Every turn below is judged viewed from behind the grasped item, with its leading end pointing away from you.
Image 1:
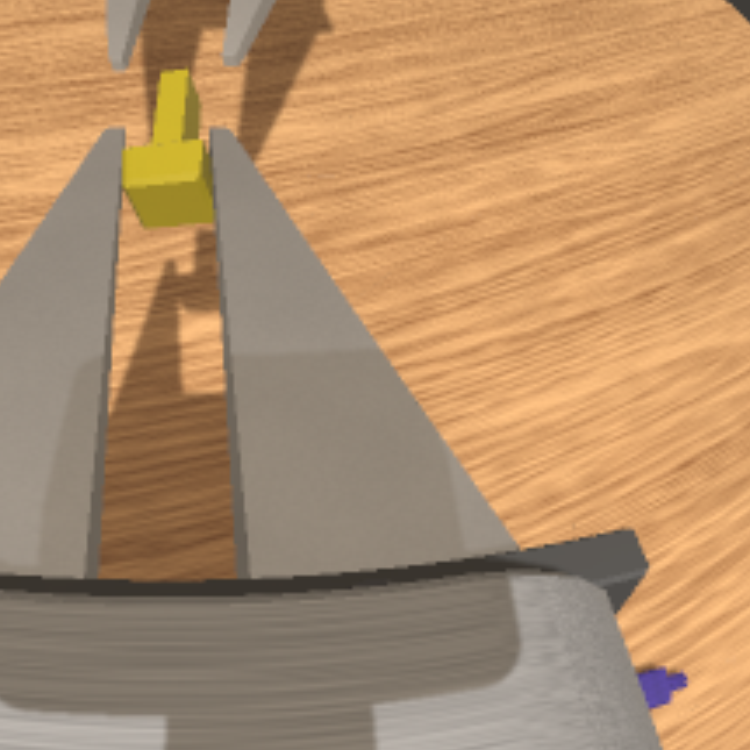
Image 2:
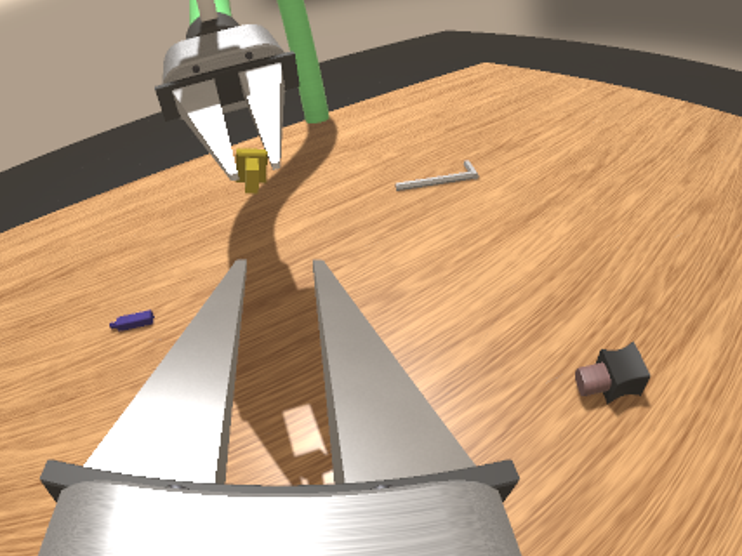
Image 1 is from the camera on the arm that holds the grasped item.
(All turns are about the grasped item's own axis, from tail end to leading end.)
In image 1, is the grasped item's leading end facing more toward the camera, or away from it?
away

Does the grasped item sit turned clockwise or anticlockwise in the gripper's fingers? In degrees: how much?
16 degrees anticlockwise
